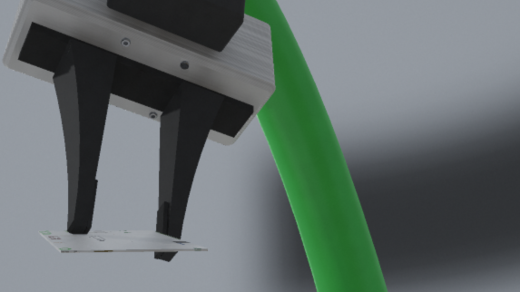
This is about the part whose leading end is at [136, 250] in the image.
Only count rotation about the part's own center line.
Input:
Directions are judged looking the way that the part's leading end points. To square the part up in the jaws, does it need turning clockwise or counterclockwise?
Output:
counterclockwise
